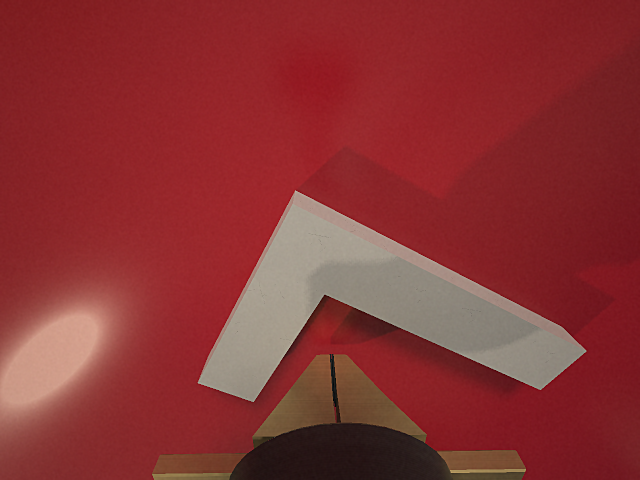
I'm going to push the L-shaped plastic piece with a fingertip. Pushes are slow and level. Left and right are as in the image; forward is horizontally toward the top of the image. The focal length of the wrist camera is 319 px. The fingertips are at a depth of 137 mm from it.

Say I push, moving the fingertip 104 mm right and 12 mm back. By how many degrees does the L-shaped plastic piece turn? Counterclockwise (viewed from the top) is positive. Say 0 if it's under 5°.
0
